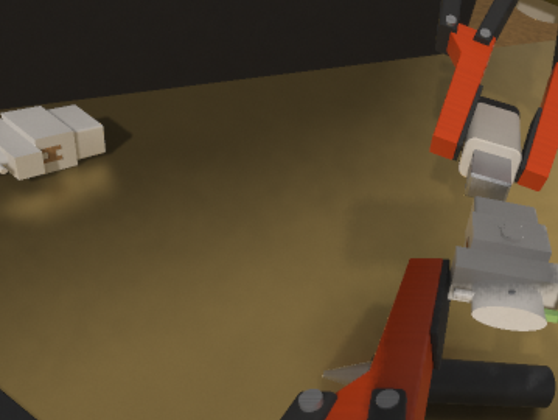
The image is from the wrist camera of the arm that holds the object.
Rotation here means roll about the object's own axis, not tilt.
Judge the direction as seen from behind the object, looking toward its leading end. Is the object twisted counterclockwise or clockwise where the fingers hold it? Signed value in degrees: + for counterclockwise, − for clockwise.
-14

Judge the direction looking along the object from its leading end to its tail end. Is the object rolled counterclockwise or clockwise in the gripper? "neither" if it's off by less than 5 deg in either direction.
counterclockwise
